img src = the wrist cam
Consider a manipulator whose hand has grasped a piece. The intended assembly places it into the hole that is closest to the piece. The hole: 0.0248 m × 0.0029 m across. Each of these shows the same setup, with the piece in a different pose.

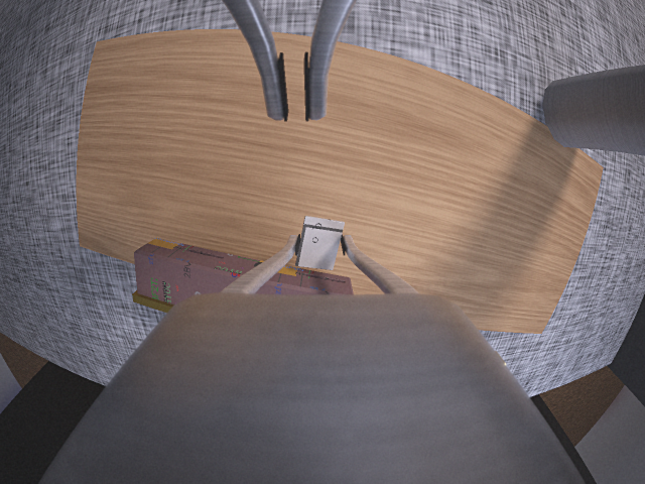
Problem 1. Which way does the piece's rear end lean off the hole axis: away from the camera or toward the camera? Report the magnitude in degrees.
0°
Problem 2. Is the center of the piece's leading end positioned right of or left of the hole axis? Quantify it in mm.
left, 9 mm
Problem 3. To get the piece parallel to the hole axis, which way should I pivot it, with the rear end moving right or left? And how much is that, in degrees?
left, 1°
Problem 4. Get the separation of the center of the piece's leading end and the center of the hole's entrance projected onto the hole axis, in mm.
6 mm

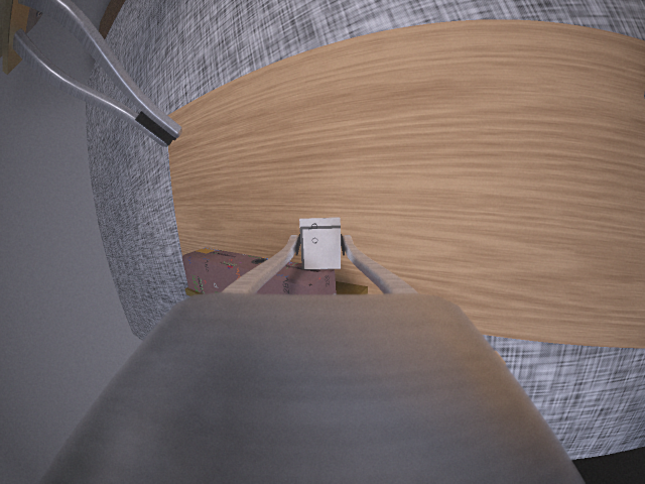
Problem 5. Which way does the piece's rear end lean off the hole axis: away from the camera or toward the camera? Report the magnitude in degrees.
toward, 2°
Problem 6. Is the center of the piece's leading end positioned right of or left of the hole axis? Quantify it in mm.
right, 11 mm
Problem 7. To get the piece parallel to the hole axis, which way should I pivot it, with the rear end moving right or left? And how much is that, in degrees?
left, 2°
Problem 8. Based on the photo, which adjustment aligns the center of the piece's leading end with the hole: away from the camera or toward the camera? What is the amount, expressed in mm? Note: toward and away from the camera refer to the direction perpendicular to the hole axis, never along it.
away, 7 mm
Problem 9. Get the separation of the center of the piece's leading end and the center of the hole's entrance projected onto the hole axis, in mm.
1 mm

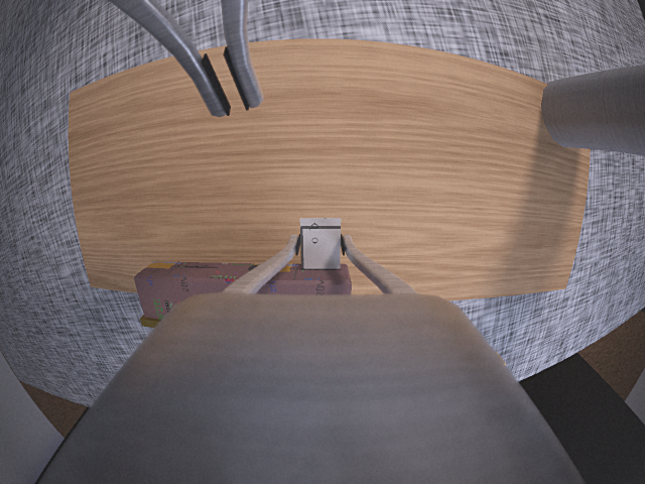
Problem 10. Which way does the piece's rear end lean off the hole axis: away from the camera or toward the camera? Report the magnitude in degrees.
0°
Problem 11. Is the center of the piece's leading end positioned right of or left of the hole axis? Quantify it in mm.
0 mm
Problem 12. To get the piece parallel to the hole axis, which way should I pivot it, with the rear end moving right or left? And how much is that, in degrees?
0°
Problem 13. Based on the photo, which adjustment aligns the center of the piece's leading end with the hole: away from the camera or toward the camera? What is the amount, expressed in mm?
0 mm
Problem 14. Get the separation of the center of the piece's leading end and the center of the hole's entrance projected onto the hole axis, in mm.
0 mm

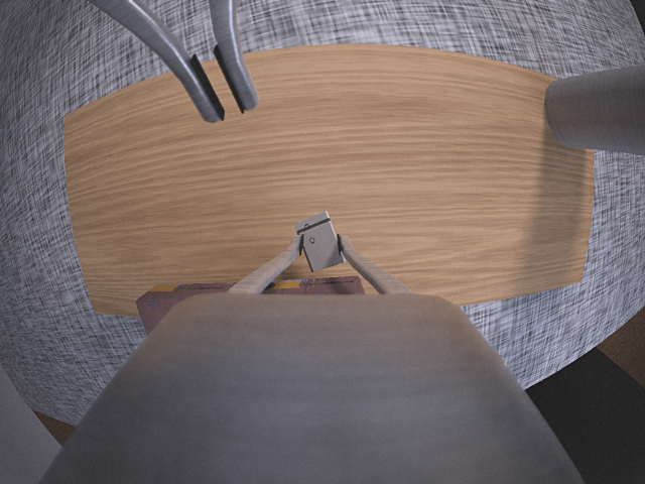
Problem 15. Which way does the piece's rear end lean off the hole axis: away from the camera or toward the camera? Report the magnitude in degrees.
away, 13°
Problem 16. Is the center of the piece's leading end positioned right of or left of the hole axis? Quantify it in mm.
left, 1 mm
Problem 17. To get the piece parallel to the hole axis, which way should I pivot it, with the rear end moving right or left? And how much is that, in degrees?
right, 17°
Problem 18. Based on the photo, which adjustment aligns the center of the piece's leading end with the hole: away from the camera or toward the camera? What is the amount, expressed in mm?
toward, 7 mm
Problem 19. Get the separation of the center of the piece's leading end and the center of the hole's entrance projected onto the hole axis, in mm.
7 mm
